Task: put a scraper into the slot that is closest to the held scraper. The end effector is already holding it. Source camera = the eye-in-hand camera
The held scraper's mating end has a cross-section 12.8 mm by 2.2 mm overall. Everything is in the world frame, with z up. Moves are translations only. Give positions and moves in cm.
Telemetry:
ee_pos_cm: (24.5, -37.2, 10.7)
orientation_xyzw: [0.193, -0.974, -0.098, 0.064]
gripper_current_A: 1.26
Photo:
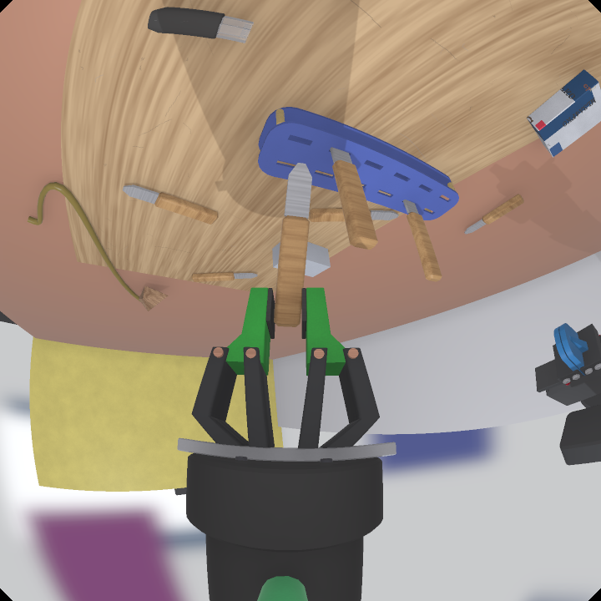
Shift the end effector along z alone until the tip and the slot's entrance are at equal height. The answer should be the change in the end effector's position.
(0.0, 0.0, -2.0)
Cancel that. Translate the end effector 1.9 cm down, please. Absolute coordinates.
(24.5, -37.2, 8.8)
